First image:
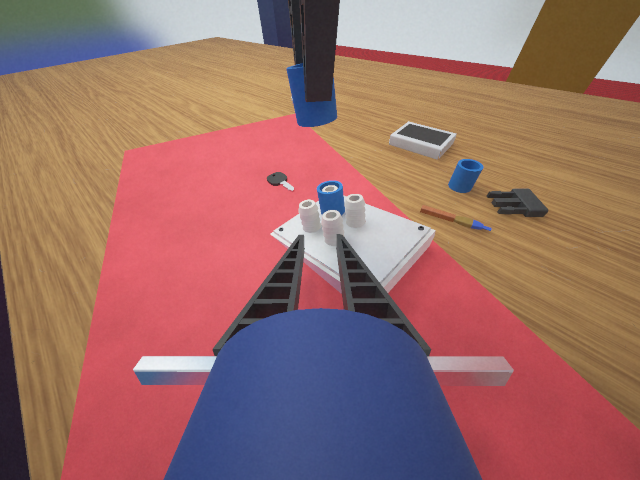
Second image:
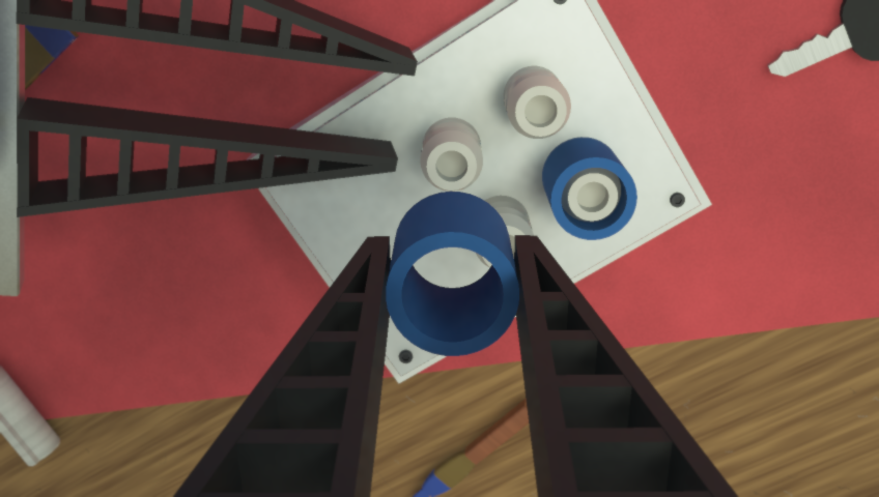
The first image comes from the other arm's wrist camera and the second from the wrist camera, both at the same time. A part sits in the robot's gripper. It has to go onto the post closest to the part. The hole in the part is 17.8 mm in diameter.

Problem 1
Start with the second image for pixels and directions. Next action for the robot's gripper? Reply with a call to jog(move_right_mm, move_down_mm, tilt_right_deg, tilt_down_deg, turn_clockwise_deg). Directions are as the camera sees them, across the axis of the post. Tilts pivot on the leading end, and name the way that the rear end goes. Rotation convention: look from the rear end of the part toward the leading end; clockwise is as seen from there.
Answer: jog(0.0, 0.0, 0, 0, 0)
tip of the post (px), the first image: (331, 215)
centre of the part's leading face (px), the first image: (317, 120)
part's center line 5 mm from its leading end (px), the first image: (315, 110)
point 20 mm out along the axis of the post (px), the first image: (327, 192)
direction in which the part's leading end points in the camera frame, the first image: [0.16, 0.74, 0.65]
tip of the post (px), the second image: (451, 166)
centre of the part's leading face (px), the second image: (452, 246)
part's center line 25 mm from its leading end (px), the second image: (452, 292)
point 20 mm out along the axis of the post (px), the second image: (451, 185)
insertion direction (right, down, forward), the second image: [0.01, -0.32, 0.95]
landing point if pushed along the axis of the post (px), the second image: (451, 166)
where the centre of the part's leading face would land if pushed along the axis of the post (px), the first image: (331, 215)

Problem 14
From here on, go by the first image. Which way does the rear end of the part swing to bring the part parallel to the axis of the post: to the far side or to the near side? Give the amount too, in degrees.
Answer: 0 degrees

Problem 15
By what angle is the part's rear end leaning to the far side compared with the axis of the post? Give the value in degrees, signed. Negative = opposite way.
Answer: 0
